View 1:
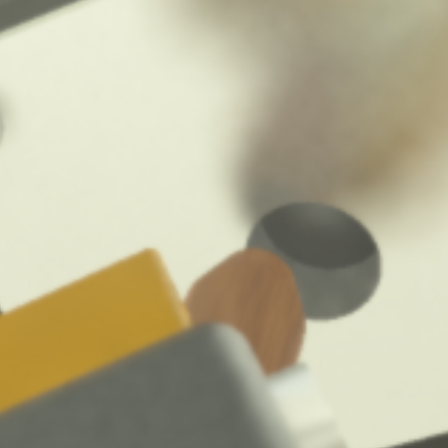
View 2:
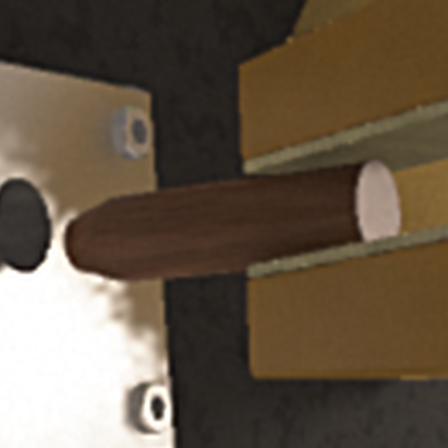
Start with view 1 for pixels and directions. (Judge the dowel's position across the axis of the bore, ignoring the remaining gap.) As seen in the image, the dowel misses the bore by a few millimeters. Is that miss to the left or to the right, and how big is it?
To the left, 3 mm
